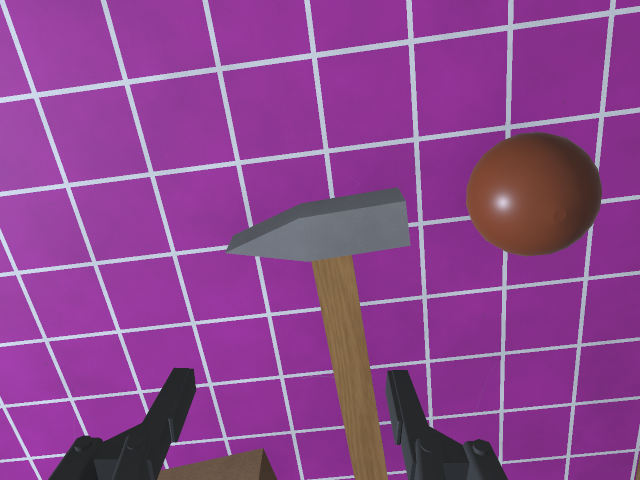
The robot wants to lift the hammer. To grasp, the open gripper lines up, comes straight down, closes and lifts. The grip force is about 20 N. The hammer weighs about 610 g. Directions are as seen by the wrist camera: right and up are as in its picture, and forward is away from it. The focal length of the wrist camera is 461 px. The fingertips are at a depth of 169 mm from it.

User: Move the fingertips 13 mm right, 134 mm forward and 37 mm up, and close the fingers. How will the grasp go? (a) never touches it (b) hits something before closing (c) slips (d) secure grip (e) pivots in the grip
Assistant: d

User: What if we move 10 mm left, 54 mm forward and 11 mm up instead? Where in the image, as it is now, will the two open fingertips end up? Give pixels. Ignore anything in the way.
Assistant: (204, 322) and (348, 323)

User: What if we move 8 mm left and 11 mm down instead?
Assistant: (173, 409) and (363, 411)

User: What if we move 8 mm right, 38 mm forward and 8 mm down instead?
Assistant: (235, 370) and (390, 372)
